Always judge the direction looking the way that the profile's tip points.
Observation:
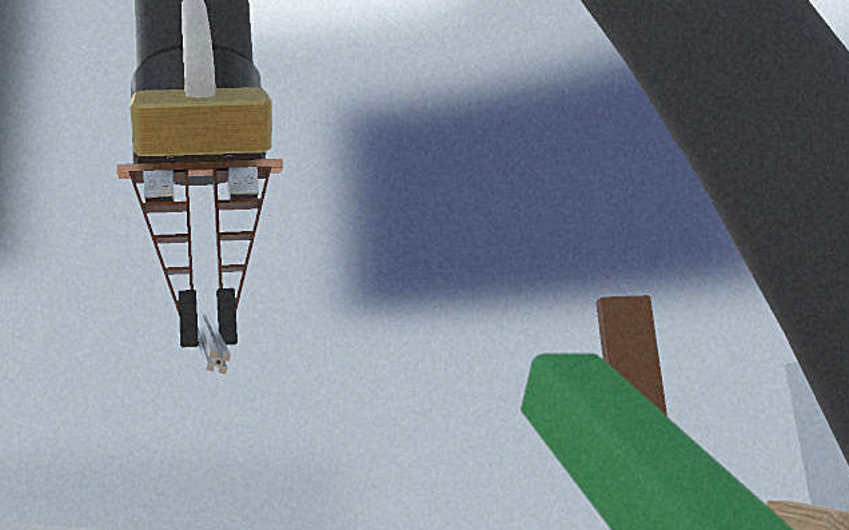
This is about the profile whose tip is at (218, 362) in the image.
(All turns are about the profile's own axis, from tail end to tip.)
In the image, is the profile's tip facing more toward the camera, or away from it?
toward

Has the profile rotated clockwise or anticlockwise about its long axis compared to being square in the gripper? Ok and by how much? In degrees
16° anticlockwise
